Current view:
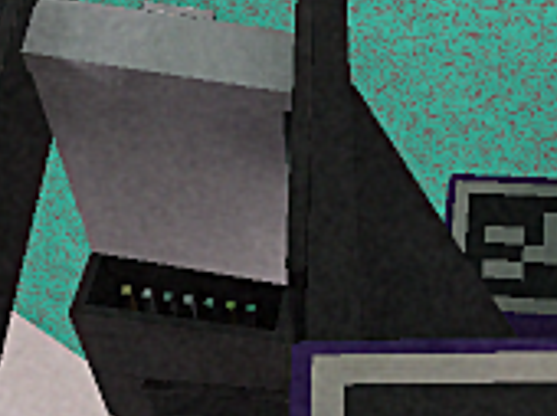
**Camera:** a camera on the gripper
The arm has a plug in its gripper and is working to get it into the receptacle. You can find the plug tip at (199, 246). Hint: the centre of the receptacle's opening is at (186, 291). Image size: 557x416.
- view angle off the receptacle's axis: 29 degrees
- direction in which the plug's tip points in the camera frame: [-0.03, 0.69, 0.73]

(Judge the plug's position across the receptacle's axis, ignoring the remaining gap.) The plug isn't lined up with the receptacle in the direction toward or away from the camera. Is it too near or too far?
Too near

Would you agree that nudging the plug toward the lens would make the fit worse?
Yes

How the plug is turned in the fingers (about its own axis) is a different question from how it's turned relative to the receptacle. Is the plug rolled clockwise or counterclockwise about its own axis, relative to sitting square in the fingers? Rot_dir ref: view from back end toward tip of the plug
clockwise

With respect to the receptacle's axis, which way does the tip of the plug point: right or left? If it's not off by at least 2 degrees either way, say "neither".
neither

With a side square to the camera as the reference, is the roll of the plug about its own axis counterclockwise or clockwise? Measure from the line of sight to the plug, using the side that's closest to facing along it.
clockwise
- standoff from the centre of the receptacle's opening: 11 mm

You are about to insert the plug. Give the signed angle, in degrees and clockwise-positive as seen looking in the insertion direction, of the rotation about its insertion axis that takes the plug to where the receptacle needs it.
-2°
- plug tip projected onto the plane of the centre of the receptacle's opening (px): (211, 309)
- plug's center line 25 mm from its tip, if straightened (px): (163, 51)
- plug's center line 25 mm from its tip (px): (163, 51)
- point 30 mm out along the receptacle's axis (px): (143, 88)
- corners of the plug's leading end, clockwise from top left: (111, 207), (304, 239), (293, 287), (92, 253)
